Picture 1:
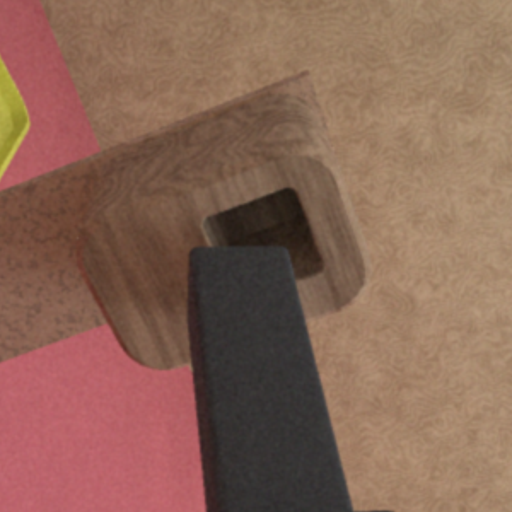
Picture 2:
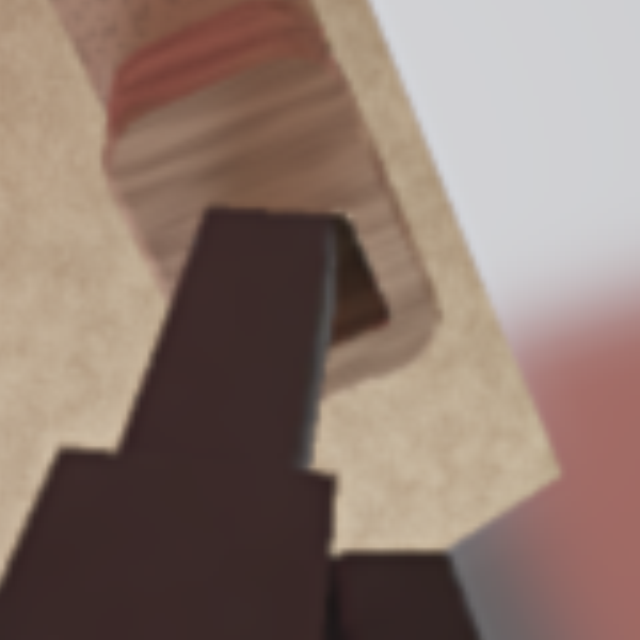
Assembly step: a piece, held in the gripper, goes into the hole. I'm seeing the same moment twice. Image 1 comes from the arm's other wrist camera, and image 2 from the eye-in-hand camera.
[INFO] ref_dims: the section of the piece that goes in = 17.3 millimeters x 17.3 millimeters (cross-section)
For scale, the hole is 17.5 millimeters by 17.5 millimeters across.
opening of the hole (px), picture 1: [263, 246]
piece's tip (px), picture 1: [236, 286]
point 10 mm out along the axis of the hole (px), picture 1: [267, 270]
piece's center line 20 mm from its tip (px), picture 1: [249, 362]
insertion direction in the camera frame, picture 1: [-0.07, -0.53, 0.85]
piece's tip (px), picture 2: [267, 270]
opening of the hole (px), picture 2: [309, 291]
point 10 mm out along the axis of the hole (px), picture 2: [318, 322]
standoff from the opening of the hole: 4.1 mm
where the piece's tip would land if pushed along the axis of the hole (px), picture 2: [264, 258]
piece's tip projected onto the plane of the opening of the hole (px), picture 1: [235, 276]
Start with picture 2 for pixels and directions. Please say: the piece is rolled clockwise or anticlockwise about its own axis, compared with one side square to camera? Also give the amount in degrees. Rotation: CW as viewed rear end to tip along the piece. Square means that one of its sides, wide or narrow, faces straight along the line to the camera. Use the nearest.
10.4° anticlockwise
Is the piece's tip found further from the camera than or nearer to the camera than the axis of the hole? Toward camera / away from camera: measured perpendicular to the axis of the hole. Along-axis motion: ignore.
nearer
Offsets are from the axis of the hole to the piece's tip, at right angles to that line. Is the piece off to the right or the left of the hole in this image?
The left
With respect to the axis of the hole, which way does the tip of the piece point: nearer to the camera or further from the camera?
nearer
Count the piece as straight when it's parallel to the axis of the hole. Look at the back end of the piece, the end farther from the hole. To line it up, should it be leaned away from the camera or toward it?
Toward it
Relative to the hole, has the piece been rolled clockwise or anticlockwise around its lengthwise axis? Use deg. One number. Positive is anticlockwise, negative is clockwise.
-24.4
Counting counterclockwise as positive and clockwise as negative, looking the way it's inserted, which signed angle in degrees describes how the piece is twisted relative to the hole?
-24.4°
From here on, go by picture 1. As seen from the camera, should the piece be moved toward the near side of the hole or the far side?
near
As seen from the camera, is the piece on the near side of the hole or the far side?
far
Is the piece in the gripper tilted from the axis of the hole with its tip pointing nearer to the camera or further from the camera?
nearer
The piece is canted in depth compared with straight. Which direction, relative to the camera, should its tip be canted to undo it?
Away from the camera
